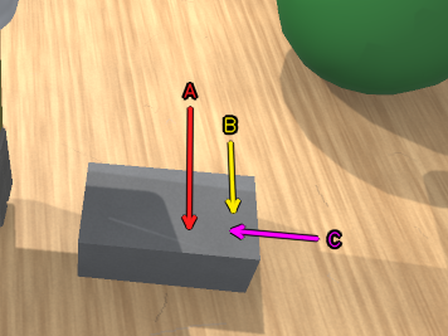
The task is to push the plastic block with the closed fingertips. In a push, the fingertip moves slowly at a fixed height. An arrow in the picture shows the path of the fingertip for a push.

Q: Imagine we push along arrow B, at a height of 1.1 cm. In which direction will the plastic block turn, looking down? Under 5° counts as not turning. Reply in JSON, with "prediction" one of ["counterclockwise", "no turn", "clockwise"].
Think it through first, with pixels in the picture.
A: The push goes from (230, 142) to (233, 210).
In the picture, it goes mostly down.
The center of mass is at (165, 226).
The push's line passes right of the center of mass.
Pushing down, right of the center of mass, turns it clockwise.
Answer: {"prediction": "clockwise"}
